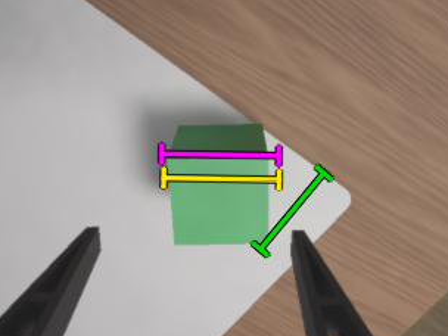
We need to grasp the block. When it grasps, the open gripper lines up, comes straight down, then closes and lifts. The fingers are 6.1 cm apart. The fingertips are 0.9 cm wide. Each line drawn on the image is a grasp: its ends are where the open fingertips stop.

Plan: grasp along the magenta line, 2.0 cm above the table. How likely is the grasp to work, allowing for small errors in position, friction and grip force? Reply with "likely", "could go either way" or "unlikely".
likely
